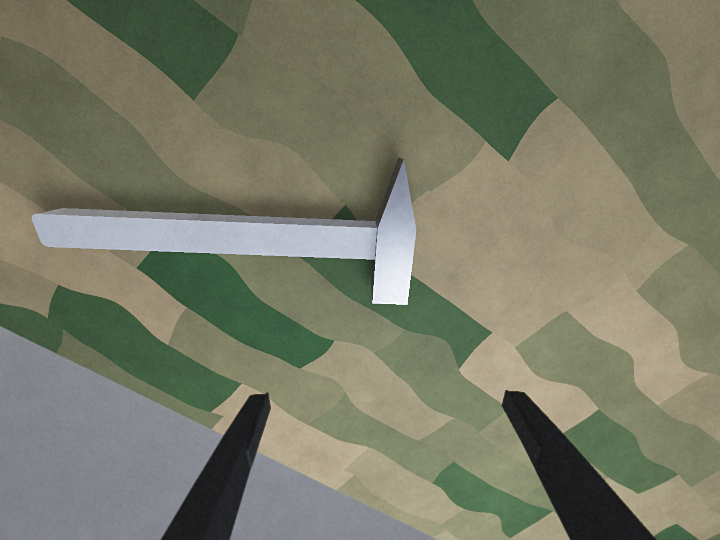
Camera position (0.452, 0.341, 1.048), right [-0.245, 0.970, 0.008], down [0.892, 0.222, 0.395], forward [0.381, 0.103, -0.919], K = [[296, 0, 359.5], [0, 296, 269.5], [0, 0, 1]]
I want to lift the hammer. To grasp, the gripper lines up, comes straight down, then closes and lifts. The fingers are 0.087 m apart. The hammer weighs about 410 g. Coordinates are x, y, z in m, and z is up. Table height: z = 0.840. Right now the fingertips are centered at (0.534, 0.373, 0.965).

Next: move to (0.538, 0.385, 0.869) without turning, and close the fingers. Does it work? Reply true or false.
false
